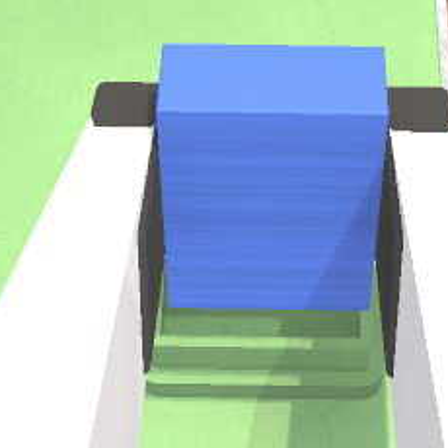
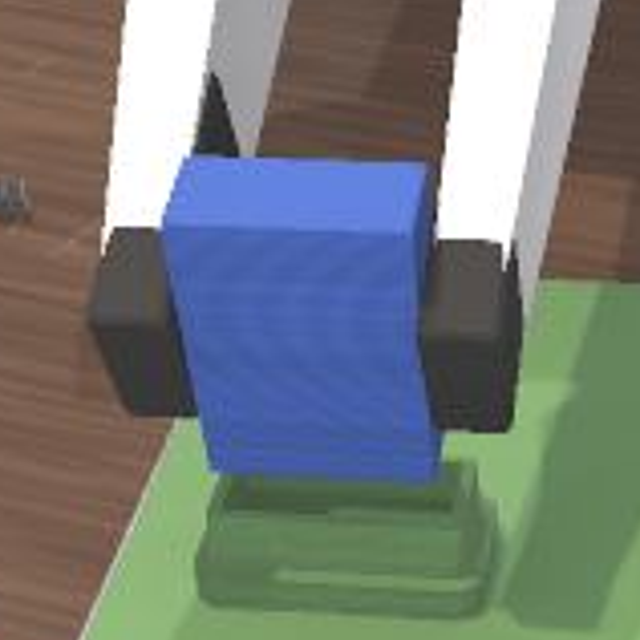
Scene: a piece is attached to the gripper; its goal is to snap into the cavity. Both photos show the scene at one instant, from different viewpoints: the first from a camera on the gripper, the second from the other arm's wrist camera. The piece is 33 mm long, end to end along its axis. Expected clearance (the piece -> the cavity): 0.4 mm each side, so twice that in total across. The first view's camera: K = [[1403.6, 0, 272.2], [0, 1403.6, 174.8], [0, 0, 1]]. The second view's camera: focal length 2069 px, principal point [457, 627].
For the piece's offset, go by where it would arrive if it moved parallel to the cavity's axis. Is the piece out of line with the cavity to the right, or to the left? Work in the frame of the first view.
right

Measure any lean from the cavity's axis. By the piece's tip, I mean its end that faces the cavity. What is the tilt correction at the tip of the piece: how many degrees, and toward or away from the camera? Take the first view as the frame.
10° away from the camera

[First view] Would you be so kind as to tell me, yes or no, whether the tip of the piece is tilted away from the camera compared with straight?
No

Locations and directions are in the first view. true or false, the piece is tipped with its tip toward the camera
true
